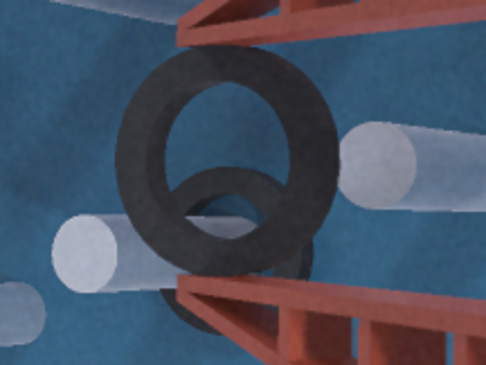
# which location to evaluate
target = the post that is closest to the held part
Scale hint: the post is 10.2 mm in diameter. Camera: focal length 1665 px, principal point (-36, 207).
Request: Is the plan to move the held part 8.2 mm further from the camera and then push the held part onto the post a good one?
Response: No. That move goes the wrong way. Move the held part 8.2 mm nearer to the camera. Then slide it straight on.
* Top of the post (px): (374, 165)
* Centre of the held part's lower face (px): (233, 160)
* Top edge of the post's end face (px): (378, 121)
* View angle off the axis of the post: 23 degrees
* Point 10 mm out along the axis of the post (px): (338, 162)
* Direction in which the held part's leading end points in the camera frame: [0.59, -0.02, 0.81]
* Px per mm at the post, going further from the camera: 8.1
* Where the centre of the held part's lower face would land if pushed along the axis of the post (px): (309, 166)
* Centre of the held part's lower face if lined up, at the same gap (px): (301, 159)
